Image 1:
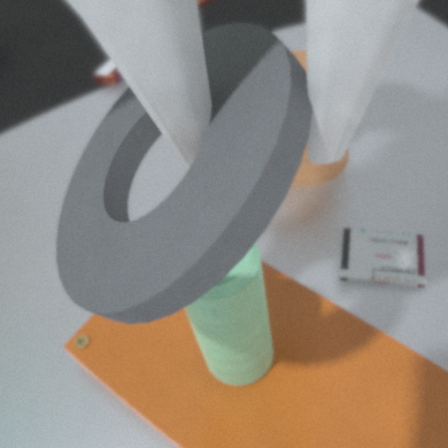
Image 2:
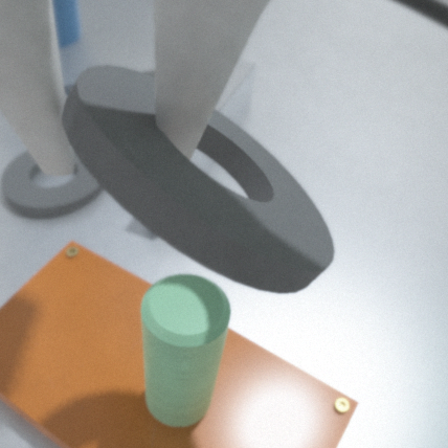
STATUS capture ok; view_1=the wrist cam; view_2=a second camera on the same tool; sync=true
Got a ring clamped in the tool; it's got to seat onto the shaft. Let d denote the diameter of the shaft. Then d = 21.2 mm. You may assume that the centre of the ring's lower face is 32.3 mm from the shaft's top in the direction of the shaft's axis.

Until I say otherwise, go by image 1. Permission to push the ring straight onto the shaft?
Not yet. Swing the ring's upper end 34° right, pivoting on its bottom. Shift the ring 2.9 mm right and 4.8 mm to the far side. Then slide it straight on.
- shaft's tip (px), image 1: [213, 255]
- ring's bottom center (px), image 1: [176, 169]
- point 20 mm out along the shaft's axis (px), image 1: [198, 195]
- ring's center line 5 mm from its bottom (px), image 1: [155, 155]
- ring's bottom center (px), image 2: [199, 176]
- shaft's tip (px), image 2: [186, 303]
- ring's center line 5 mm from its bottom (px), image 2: [215, 156]
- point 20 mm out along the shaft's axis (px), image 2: [191, 243]
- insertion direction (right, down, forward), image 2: [0.02, 0.57, 0.82]
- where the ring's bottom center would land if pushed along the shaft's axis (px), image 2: [191, 284]
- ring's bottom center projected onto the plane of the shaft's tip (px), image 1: [205, 275]
